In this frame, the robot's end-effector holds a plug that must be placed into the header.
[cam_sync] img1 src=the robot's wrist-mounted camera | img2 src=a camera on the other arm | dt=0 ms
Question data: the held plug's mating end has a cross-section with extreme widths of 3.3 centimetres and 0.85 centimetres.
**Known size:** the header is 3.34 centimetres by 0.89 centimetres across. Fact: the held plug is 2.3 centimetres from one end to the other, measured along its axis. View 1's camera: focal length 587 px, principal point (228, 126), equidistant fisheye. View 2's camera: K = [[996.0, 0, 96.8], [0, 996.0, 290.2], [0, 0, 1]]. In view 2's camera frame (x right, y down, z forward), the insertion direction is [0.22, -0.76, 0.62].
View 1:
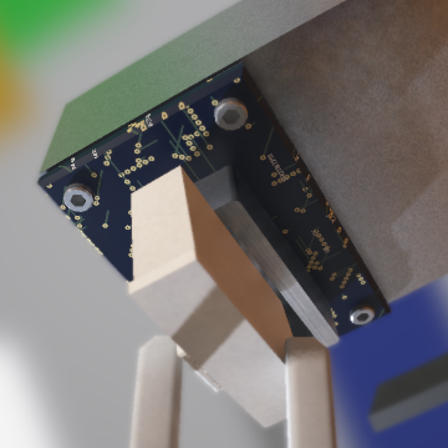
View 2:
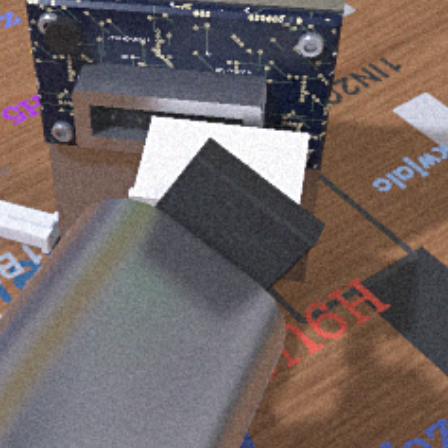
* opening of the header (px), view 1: (254, 298)
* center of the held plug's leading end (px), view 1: (212, 252)
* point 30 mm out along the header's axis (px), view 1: (275, 447)
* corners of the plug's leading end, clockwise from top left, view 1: (131, 192), (180, 164), (281, 300), (238, 322)
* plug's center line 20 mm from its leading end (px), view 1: (232, 344)
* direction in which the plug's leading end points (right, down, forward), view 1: [-0.16, -0.43, 0.89]
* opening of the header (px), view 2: (165, 128)
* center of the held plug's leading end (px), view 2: (229, 137)
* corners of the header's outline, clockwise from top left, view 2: (89, 104), (243, 119), (241, 151), (91, 136)
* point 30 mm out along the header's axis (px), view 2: (139, 227)
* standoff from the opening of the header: 0.001 m
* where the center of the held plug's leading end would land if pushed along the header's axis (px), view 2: (230, 134)
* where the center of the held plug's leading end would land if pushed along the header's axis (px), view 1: (212, 247)
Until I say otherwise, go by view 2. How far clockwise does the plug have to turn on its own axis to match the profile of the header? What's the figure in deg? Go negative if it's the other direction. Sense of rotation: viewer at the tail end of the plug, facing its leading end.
-1
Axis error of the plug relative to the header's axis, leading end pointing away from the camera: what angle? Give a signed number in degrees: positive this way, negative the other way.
-6
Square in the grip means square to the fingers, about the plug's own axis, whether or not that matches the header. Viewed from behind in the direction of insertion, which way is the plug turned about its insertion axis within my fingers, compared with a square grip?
Anticlockwise
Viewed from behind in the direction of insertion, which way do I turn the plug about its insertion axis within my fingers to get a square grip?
Clockwise
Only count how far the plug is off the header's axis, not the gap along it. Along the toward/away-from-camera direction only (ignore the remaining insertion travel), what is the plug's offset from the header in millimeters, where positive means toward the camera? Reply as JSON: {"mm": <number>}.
{"mm": 2}
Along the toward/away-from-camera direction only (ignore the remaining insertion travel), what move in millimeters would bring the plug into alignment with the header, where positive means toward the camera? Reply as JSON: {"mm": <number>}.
{"mm": -2}
